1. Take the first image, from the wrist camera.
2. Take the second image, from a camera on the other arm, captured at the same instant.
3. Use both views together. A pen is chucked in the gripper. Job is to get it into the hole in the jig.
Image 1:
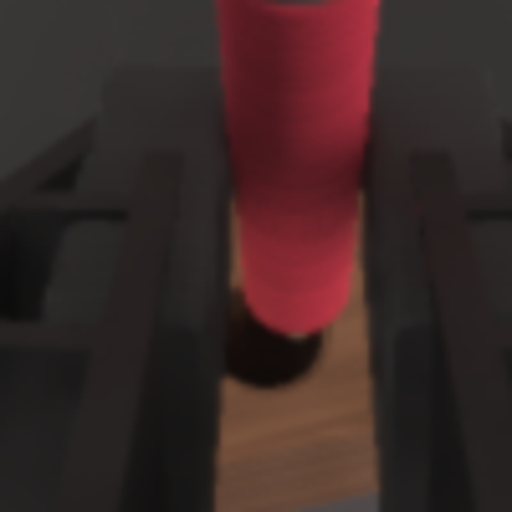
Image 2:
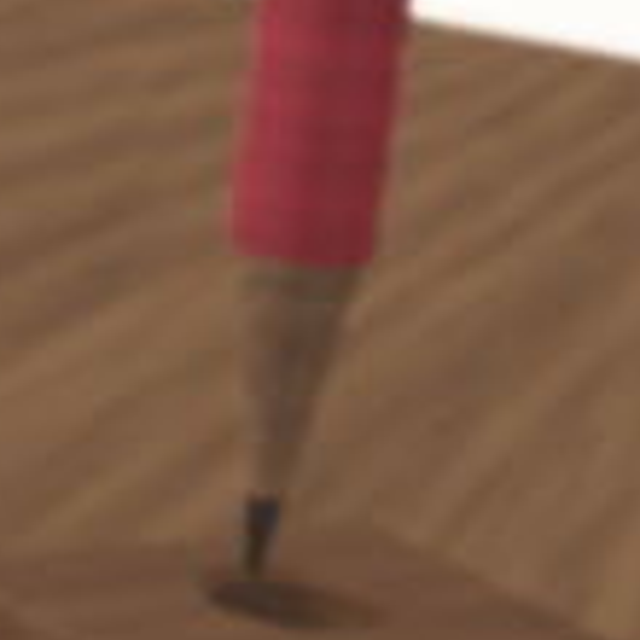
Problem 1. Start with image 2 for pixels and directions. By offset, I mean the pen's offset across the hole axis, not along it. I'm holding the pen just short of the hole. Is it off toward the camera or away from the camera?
It's off toward the camera.
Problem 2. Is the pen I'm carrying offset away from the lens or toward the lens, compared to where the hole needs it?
It's offset toward the lens.
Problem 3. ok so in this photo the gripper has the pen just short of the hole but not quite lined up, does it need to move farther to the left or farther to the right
farther to the right
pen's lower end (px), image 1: (297, 335)
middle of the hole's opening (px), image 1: (264, 331)
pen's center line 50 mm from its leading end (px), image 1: (297, 186)
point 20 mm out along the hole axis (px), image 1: (261, 281)
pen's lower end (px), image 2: (252, 573)
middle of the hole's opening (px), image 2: (299, 596)
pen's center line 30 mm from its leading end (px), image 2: (322, 98)
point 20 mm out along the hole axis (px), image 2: (345, 282)
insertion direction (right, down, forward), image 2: [-0.15, 0.98, 0.12]
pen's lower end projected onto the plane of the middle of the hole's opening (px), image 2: (249, 593)
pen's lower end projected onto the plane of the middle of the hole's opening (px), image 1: (297, 337)
